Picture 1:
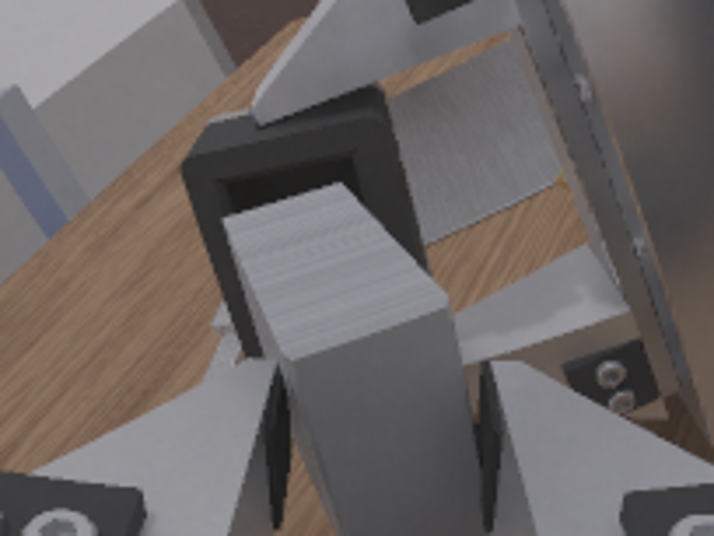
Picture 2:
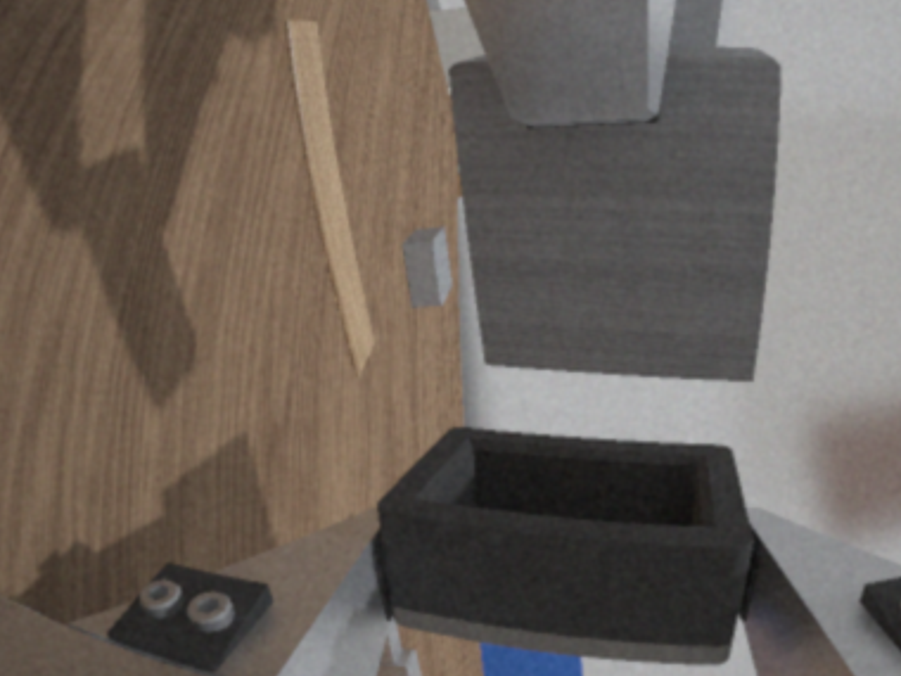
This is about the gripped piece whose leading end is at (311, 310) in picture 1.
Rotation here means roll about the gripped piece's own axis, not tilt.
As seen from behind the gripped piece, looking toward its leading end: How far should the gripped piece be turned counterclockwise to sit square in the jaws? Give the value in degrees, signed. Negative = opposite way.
-12.9
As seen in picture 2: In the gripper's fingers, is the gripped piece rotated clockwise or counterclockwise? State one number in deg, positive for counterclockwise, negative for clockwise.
+12.9
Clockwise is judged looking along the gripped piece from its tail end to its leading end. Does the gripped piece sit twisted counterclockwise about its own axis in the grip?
yes
